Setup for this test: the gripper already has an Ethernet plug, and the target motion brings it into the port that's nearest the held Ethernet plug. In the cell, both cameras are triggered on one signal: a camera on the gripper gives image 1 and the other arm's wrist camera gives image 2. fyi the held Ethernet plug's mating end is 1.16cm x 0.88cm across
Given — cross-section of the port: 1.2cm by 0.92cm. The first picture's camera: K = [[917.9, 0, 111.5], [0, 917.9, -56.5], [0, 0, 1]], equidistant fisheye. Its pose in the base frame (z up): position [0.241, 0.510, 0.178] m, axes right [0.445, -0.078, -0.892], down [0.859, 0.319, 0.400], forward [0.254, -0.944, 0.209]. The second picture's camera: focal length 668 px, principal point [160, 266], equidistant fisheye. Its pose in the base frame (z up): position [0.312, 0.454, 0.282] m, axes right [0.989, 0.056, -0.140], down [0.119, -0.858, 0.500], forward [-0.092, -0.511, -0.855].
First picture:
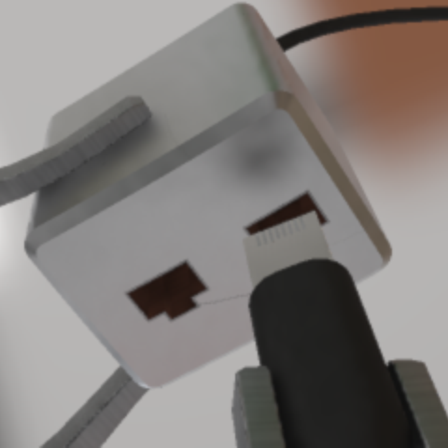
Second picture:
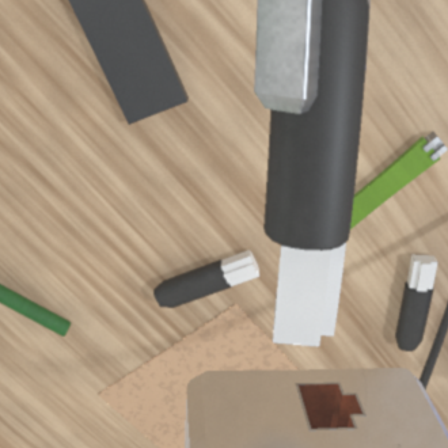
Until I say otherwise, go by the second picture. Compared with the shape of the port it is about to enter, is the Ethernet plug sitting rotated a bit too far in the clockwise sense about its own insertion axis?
Yes
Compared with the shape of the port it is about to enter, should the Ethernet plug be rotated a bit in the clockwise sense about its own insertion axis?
No
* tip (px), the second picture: [296, 325]
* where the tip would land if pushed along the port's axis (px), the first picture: [271, 196]
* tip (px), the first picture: [285, 241]
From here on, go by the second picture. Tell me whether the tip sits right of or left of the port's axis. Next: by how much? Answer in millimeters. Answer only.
left, 6.2 mm
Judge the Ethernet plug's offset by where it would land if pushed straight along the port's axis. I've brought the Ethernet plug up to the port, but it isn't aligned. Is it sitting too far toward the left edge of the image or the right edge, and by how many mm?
The left edge, 6.2 mm
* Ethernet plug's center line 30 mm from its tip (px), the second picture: [314, 125]
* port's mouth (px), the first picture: [286, 224]
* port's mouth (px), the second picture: [325, 405]
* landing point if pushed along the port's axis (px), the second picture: [286, 403]
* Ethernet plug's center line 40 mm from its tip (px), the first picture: [336, 416]
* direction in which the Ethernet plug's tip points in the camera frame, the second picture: [0.00, 0.91, 0.42]
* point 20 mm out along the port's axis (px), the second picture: [342, 293]
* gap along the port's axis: 14.3 mm
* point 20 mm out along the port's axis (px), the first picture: [306, 291]
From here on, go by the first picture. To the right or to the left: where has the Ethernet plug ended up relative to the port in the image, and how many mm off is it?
To the left, 0.9 mm
